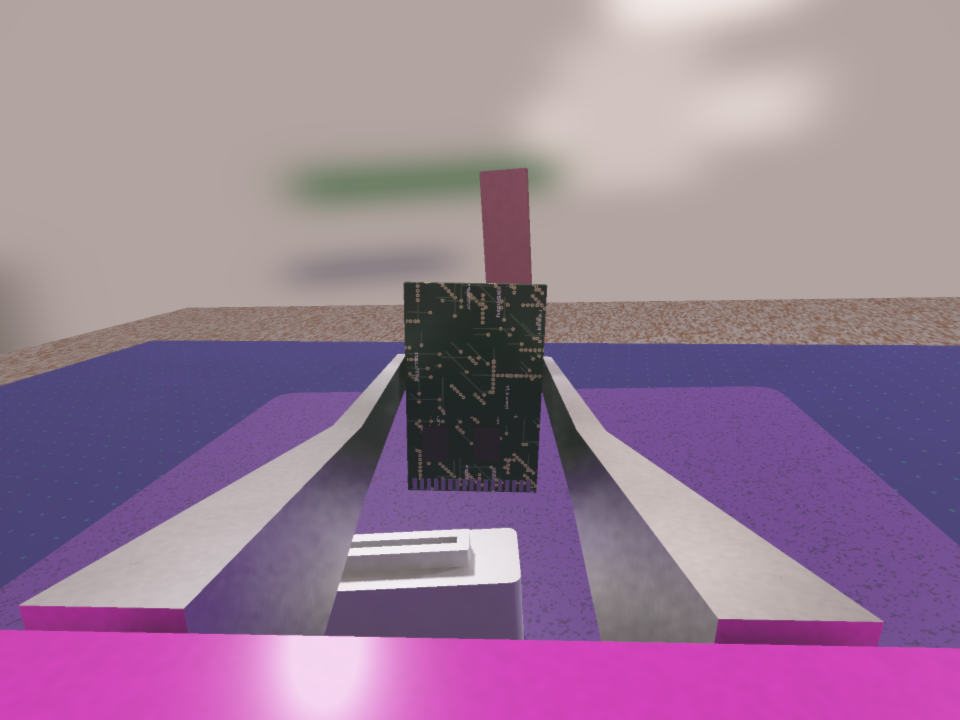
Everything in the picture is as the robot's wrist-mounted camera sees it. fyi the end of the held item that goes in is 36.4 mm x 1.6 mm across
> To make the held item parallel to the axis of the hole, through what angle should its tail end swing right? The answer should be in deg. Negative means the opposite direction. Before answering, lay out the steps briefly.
Leading end at (472, 490)
50 mm back along its center line: (474, 317)
If it were straight, that would be at (459, 317)
The difference has a component of 15.2 px right
At about 3.85 px/mm, that's 15.2 / 3.85 = 3.9 mm
Its tail end leans asin(3.9 / 50) = 4° that way, so its leading end points left
Answer: -4
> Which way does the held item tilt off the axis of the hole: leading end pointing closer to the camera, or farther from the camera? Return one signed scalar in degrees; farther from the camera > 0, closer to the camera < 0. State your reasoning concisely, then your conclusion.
If it were straight, the held item would be seen about 61° from end-on
It's seen about 60° from end-on
Its tail end leans 61 - 60 = 1° closer to the camera, so its leading end points farther from the camera
Answer: +1
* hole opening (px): (391, 542)
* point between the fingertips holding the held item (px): (474, 369)
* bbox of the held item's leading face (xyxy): [407, 487, 536, 493]
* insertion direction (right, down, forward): [0.06, 0.96, 0.27]
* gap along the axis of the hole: 14.9 mm
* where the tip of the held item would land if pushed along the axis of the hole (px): (475, 535)
